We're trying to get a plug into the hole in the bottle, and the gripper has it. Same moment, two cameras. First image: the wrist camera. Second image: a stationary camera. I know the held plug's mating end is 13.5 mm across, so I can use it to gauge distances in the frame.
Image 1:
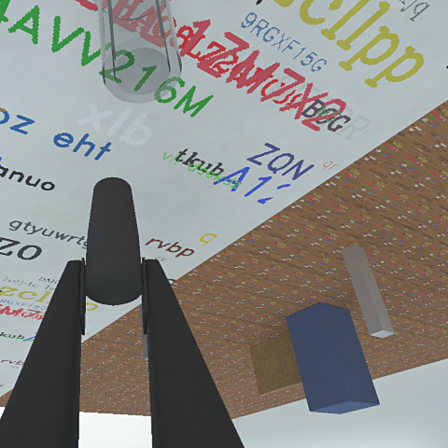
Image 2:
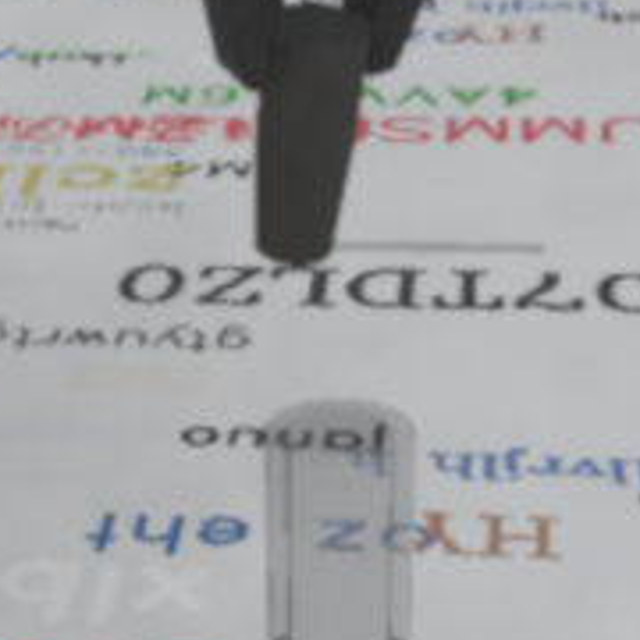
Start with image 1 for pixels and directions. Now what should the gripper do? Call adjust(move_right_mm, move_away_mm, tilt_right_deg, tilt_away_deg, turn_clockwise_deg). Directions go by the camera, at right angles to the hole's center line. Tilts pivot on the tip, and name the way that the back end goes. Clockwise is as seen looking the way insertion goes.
adjust(10.7, -28.4, 2, 8, 0)
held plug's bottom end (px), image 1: x=112, y=191
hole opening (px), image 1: x=142, y=72
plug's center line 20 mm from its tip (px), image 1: x=113, y=246
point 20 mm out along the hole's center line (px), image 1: x=149, y=132
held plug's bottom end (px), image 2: x=293, y=247
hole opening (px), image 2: x=339, y=431
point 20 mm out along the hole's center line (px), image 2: x=340, y=290
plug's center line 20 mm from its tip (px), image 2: x=307, y=116
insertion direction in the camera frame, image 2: [0.07, 0.88, 0.47]
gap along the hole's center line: 13.5 mm
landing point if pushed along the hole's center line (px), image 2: x=293, y=334
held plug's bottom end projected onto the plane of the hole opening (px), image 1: x=110, y=155
